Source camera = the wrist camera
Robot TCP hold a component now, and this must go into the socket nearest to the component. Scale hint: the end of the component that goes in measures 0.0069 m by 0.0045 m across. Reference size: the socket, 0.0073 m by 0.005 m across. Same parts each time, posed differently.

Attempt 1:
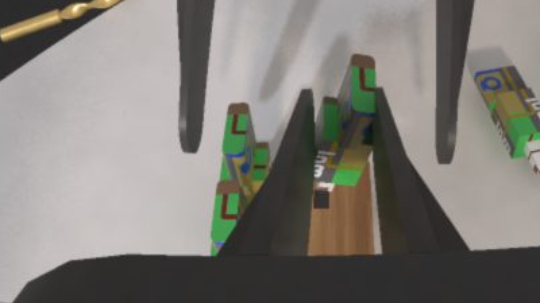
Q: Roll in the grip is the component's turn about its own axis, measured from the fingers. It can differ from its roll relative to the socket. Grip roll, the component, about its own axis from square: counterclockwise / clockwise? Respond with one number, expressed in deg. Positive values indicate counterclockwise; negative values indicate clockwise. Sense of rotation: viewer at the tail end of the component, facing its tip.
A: 0
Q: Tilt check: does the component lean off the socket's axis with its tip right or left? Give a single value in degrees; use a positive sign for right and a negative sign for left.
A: -13

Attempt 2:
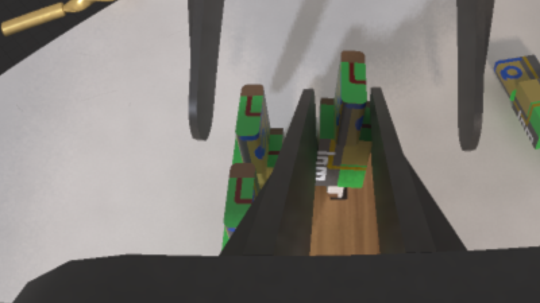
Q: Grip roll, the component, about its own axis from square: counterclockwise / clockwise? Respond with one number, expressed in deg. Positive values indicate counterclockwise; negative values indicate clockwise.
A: 0
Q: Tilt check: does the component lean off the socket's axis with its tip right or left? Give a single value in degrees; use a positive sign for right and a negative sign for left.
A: -7

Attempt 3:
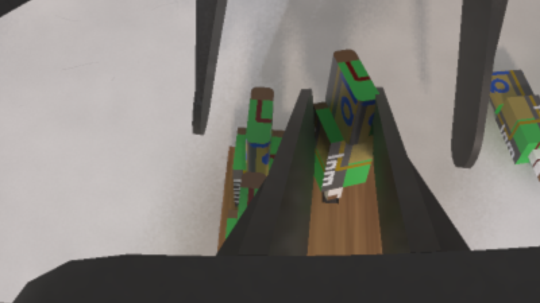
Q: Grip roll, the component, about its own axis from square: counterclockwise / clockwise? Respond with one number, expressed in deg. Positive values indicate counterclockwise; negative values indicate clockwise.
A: 20
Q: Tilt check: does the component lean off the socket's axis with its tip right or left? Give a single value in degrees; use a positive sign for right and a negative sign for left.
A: 0

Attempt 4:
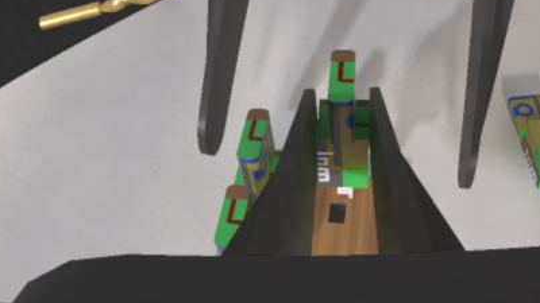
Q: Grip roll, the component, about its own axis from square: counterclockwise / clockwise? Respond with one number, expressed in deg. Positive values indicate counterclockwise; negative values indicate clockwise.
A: -3
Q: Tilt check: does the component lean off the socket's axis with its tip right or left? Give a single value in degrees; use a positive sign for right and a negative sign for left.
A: 0

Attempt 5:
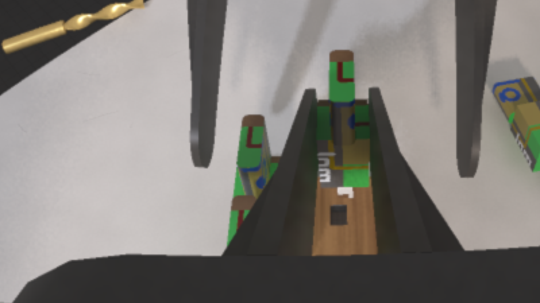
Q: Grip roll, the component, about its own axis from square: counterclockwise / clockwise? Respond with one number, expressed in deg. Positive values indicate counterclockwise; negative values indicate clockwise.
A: 0
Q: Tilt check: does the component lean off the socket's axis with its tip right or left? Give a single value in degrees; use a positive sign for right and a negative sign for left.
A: 0

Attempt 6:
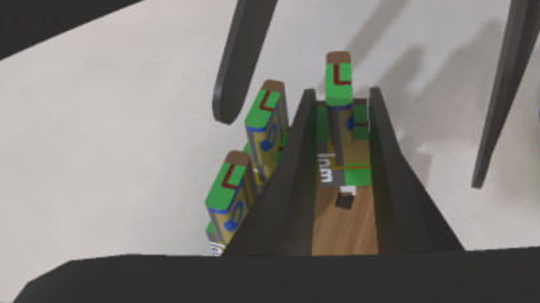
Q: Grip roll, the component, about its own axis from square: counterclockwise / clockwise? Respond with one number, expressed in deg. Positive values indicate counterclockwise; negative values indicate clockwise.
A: 0
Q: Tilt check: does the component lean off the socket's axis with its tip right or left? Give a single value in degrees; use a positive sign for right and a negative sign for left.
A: 2

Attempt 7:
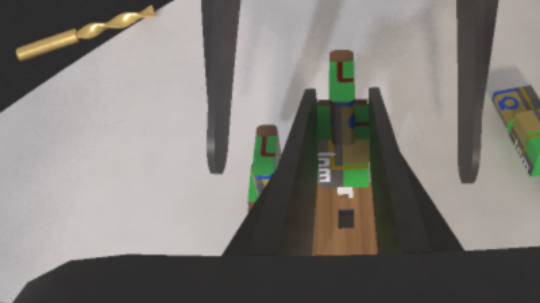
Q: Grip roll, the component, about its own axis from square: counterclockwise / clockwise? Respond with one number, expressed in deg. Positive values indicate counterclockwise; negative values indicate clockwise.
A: 0
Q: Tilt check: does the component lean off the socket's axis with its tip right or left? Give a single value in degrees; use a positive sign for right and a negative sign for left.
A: 0
